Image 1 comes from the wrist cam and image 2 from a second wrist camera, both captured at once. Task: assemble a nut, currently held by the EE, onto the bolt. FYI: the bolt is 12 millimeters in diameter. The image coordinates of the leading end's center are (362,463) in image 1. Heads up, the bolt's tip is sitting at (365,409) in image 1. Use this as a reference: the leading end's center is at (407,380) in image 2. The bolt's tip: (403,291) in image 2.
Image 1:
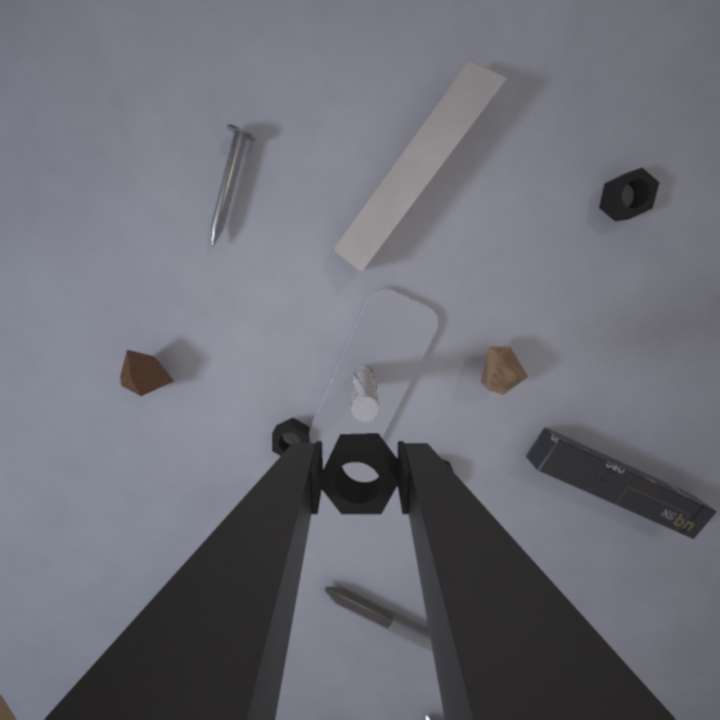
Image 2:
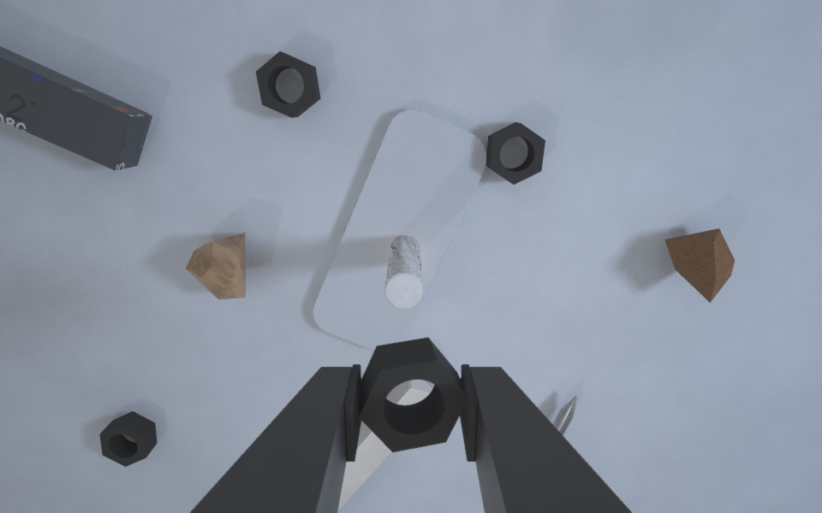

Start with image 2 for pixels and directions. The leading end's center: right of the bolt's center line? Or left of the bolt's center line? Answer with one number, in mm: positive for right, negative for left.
1.6

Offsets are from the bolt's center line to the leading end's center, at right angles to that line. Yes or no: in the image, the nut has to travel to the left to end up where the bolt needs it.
Yes

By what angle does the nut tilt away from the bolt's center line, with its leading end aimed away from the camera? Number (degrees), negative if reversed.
0

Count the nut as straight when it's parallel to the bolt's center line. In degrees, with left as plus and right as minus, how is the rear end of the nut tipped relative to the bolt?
-8°

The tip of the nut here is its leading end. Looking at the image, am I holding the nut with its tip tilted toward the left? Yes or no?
Yes

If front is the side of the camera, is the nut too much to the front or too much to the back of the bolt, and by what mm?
Too much to the back, 2.6 mm.

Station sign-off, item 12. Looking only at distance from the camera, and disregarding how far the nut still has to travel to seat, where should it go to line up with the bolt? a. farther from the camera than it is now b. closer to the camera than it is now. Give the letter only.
b
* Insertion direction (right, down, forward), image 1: [0.00, -0.26, 0.97]
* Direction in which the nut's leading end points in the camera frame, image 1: [0.15, -0.26, 0.95]
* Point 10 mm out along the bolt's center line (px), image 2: (403,304)
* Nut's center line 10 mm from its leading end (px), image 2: (414,406)
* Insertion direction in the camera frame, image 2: [0.00, -0.30, 0.95]
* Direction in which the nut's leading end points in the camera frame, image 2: [-0.15, -0.29, 0.94]
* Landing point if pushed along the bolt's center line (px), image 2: (408,299)
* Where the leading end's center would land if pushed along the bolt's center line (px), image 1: (361,403)
